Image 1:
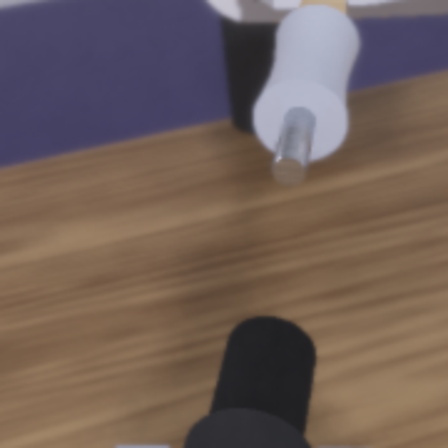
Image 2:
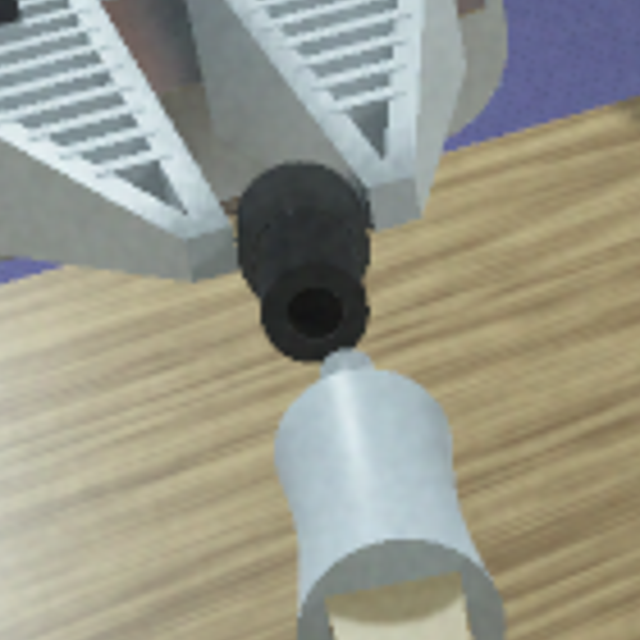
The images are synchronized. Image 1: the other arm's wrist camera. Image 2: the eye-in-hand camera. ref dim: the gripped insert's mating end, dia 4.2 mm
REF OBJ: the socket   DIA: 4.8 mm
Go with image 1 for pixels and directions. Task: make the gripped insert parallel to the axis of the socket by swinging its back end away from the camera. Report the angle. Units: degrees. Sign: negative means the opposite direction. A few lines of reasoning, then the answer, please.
Tip at (288, 172)
30 mm back along its center line: (313, 59)
If it were straight, that would be at (314, 58)
The difference has a component of 1.3 px farther from the camera
At about 6.2 px/mm, that's 1.3 / 6.2 = 0.2 mm
Its back end leans asin(0.2 / 30) = 0° that way
Answer: 0
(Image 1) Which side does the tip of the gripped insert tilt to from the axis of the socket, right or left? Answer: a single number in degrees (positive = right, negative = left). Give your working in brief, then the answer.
Tip at (288, 172)
30 mm back along its center line: (313, 59)
If it were straight, that would be at (314, 58)
The difference has a component of 1.0 px left
At about 7.06 px/mm, that's 1.0 / 7.06 = 0.1 mm
Its back end leans asin(0.1 / 30) = 0° that way
Answer: 0
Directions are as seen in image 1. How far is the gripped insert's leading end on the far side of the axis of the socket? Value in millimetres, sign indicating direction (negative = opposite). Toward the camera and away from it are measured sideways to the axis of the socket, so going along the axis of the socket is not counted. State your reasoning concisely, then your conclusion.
Image 1: tip at (288, 172), socket at (271, 351)
Image 2: tip at (347, 374), socket at (315, 313)
Let g be the gap along the axis, d the offset away from image 1's camera, and s the offset to the right in image 1
s ≈ -2.3 mm
In image 1 it looks 21.0 mm out along the axis: 0.67 g - 0.74 d - 0.01 s = 21.0
In image 2 it looks 4.8 mm out along the axis: 0.39 g + 0.91 d + 0.12 s = 4.8
Solving: g = 25.4 mm, d = -5.3 mm
Answer: -5.3
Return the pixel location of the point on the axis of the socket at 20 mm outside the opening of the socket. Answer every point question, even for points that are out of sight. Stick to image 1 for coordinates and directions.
(294, 237)
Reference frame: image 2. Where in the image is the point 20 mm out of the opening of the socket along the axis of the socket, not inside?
(332, 415)
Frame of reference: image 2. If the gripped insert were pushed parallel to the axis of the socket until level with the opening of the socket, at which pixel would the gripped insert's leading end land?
(323, 250)
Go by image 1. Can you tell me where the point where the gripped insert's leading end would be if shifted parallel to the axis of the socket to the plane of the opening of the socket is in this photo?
(257, 306)
